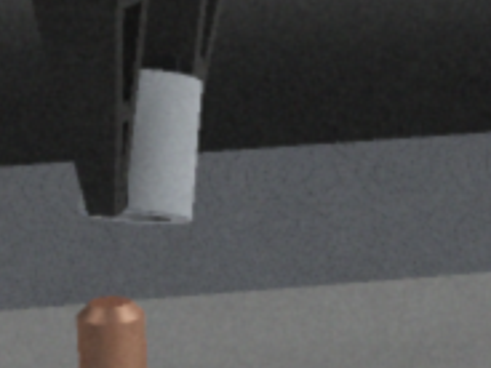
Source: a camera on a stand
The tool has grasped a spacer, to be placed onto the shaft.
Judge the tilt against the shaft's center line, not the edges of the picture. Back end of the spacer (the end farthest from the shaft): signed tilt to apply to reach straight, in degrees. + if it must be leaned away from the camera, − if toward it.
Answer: -19.2°
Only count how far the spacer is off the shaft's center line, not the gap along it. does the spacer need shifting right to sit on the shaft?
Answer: no
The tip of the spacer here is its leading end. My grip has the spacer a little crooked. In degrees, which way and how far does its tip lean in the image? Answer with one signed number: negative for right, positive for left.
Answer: 7.2°
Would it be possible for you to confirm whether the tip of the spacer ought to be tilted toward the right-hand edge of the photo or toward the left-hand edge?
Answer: It ought to be tilted toward the right-hand edge.
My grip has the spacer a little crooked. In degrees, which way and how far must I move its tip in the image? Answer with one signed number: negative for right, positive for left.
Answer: -7.2°
